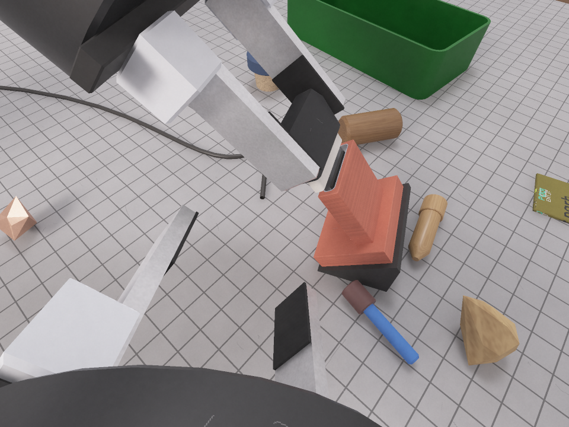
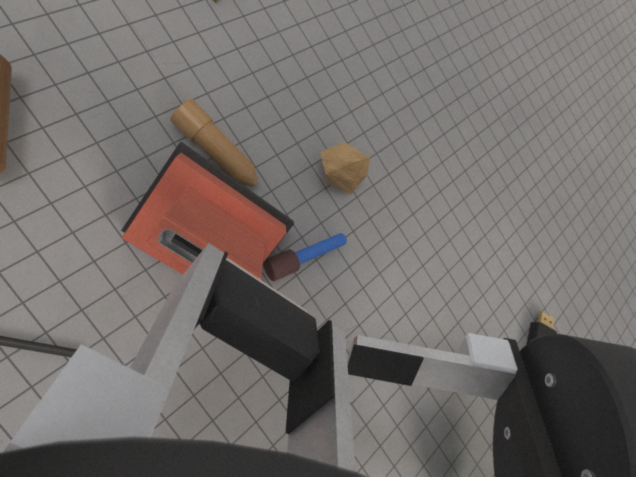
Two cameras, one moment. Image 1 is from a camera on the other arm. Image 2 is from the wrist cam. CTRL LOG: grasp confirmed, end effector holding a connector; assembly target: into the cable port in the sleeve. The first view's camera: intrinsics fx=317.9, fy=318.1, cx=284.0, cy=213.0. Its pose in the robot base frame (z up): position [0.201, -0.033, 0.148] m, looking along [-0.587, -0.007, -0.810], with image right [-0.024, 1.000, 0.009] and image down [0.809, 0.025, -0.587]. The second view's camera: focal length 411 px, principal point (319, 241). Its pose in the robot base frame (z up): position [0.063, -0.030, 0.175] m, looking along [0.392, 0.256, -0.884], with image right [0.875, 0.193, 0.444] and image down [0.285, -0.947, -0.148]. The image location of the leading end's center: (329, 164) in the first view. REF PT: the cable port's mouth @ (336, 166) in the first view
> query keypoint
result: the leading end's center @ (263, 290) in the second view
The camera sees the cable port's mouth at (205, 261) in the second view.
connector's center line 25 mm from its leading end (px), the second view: (258, 336)

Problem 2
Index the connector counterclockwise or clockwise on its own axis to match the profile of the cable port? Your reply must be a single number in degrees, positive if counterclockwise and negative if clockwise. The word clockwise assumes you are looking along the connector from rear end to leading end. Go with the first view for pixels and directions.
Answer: +1
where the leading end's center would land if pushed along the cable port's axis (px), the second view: (264, 268)
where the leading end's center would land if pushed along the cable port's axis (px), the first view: (345, 188)

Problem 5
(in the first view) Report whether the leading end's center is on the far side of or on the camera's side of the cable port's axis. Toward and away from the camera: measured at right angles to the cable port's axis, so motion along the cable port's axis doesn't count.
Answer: camera's side

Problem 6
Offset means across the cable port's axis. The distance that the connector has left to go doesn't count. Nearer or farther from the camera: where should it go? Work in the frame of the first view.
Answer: farther
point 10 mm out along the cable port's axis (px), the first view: (326, 152)
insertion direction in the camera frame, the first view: [0.56, 0.63, 0.54]
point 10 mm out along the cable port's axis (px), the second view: (200, 274)

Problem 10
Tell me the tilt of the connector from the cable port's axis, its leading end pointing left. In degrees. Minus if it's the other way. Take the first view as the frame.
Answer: 0

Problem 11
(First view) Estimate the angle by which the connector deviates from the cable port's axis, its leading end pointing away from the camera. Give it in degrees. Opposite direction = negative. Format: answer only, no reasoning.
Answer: -1
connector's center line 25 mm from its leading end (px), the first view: (297, 119)
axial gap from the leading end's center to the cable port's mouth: 15.4 mm

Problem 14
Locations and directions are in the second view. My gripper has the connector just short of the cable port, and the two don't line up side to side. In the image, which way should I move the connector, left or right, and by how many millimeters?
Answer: Left, 20.4 mm

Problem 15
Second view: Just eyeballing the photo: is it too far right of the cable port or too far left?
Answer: It's too far right.
